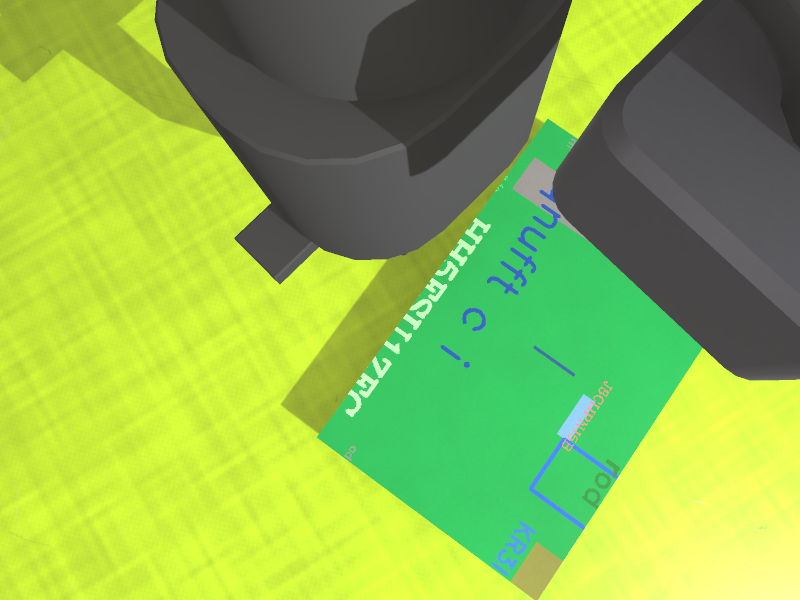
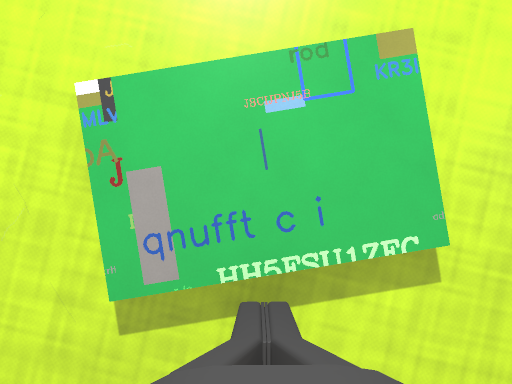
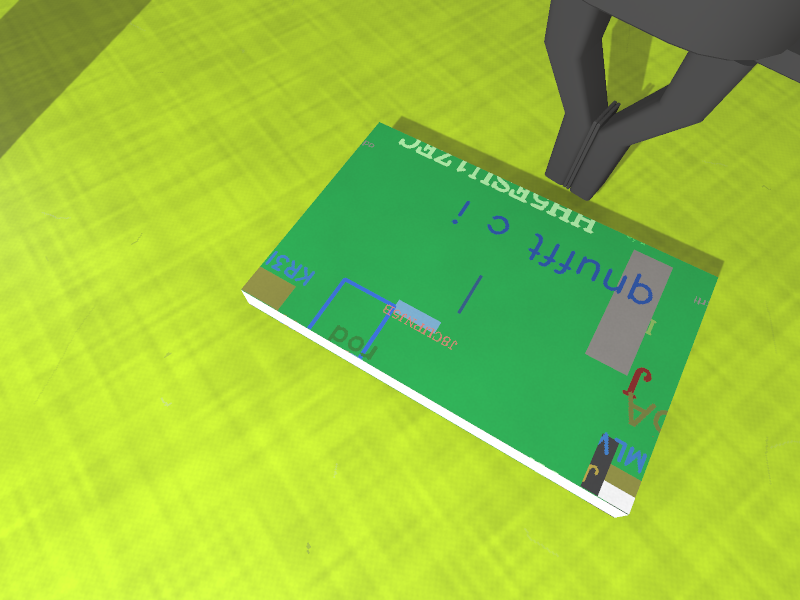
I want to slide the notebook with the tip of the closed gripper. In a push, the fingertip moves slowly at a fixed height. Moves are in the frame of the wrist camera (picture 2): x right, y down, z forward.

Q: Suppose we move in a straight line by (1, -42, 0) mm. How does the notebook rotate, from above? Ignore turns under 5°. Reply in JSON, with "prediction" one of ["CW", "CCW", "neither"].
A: {"prediction": "neither"}

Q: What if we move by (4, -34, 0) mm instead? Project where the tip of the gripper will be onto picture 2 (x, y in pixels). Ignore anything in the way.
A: (273, 241)

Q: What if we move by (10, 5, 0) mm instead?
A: (288, 331)
